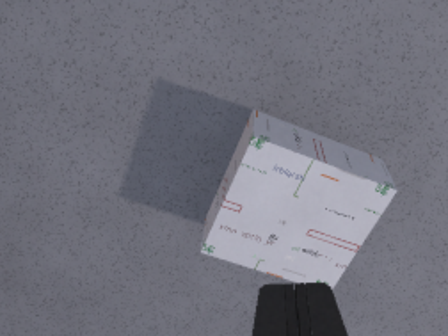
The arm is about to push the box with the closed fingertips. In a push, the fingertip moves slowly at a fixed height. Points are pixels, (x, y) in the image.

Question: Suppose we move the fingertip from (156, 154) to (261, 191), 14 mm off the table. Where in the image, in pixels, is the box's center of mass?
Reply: (293, 205)

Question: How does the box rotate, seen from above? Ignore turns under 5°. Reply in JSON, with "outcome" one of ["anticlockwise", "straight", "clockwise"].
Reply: {"outcome": "straight"}
